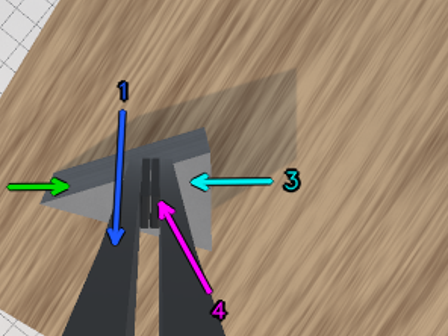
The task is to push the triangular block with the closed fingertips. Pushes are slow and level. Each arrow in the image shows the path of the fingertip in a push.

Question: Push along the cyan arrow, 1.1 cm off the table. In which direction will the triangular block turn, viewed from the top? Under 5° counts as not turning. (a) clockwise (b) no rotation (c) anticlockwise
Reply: b
